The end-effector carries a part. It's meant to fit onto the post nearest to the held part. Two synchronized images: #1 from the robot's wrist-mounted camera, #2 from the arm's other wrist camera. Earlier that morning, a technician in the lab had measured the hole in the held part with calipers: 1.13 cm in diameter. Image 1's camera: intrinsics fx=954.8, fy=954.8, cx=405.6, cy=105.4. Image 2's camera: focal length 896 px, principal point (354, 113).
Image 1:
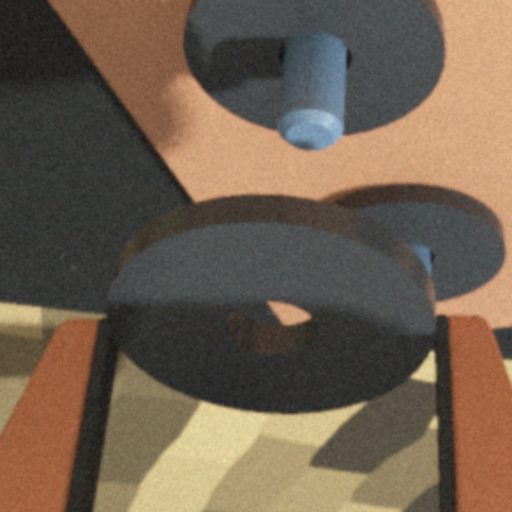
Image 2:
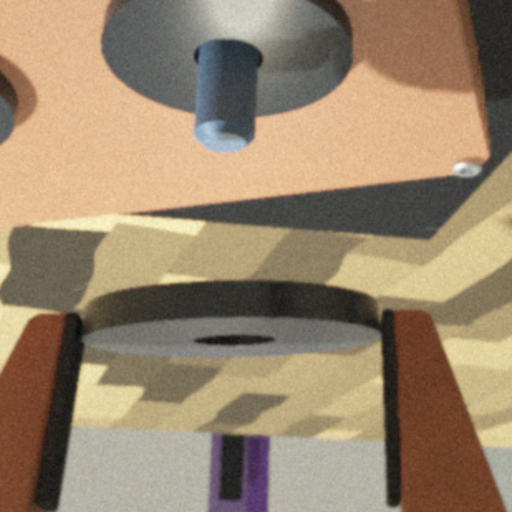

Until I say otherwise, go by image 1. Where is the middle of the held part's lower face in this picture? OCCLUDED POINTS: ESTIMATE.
(276, 299)
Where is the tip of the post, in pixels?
(309, 137)
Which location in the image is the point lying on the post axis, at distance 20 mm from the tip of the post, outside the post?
(301, 257)
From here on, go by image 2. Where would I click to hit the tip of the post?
(224, 143)
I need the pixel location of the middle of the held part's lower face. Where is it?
(235, 307)
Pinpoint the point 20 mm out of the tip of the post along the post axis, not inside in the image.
(217, 266)
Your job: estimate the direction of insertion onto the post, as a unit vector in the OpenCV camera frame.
[-0.02, -0.87, 0.49]
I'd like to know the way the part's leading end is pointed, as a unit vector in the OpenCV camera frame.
[-0.03, -0.93, 0.37]
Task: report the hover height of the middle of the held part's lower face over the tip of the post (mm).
26.0
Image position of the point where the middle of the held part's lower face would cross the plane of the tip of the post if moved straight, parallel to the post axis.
(242, 142)
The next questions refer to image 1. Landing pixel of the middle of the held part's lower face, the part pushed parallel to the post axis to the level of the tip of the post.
(290, 137)
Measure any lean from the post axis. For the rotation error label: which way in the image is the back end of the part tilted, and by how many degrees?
Left, 2°
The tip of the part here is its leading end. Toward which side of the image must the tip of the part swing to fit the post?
Left
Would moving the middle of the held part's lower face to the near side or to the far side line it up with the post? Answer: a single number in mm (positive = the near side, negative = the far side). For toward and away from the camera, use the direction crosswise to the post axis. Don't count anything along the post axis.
0.5
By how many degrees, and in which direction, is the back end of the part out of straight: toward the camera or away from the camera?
8°, toward the camera
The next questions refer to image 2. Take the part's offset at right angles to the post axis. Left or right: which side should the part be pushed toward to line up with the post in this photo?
left
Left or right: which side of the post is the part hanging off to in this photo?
right
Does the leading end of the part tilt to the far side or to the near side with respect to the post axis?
Near side
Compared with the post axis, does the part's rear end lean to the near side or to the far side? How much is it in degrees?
8° to the far side
